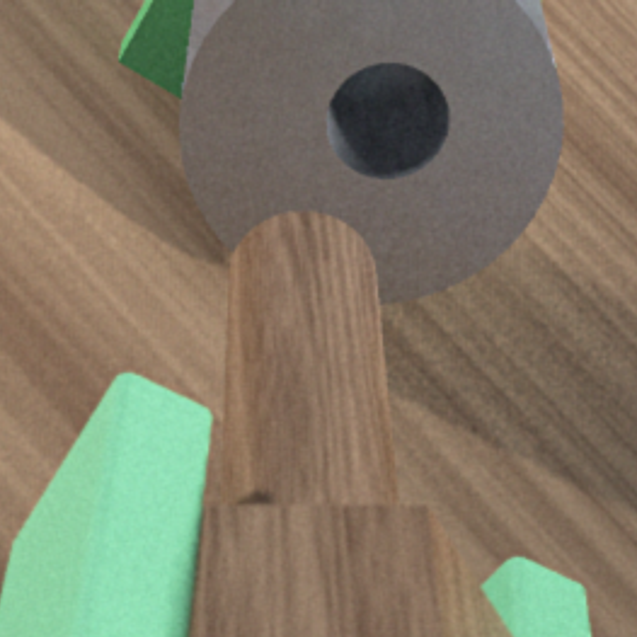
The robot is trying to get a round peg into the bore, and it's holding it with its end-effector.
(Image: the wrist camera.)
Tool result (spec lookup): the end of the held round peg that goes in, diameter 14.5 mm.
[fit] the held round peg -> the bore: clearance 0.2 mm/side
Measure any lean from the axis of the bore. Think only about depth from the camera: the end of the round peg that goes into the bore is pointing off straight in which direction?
Away from the camera
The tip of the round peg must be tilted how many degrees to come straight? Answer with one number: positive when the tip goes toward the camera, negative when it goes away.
+2°
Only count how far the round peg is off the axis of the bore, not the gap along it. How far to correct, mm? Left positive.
-10 mm
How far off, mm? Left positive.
10 mm
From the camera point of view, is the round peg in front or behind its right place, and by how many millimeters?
In front, 6 mm
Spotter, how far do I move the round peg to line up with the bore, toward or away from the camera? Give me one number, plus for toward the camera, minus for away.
-6 mm
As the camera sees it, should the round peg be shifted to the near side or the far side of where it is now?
the far side
